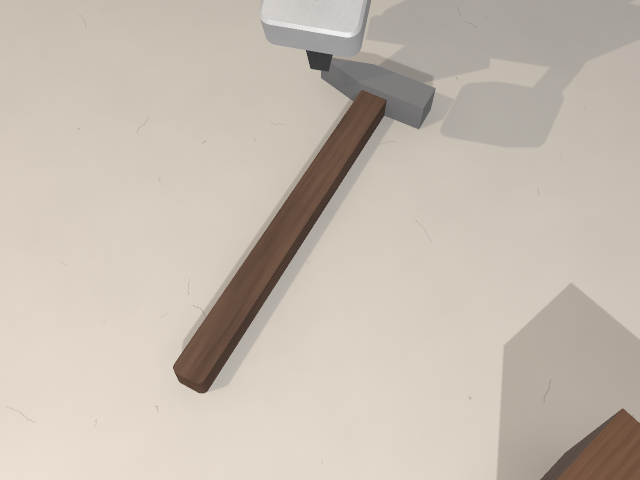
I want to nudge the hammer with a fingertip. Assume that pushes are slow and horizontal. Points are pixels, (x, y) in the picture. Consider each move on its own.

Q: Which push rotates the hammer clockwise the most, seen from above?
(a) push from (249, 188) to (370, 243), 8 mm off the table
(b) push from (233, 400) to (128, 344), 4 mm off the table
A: (b)

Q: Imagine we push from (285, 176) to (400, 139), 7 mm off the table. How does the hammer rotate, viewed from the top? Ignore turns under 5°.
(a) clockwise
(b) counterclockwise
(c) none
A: b

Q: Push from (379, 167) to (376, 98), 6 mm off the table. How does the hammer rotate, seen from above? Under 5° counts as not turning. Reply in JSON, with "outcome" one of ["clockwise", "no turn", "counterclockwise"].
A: {"outcome": "no turn"}

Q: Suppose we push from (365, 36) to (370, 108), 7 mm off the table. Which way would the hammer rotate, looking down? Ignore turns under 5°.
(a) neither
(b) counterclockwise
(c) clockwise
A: a
